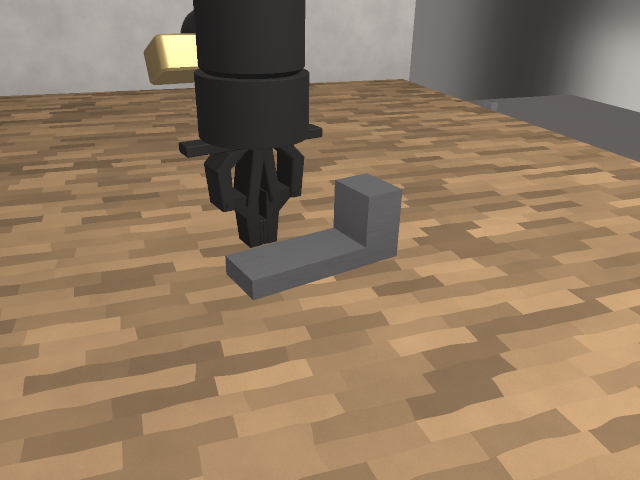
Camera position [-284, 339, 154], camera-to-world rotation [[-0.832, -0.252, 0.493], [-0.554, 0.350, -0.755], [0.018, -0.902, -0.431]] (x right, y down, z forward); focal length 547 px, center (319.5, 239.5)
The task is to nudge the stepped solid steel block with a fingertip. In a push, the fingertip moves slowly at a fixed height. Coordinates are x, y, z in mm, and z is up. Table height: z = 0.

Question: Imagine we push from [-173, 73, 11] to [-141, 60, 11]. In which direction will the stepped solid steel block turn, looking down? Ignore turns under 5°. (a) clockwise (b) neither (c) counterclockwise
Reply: c
